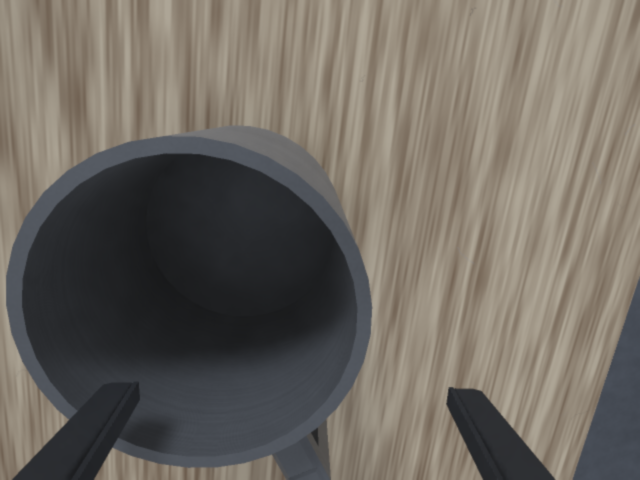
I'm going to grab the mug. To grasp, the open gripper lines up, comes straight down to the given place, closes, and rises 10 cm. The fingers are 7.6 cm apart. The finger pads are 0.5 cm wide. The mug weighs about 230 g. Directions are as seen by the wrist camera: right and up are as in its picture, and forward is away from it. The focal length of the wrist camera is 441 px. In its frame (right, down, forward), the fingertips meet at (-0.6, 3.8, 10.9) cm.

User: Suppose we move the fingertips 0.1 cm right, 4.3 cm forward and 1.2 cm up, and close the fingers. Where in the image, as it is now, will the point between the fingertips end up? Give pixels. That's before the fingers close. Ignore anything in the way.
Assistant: (305, 313)

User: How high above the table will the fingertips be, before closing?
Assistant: 4.1 cm

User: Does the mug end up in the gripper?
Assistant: Yes.
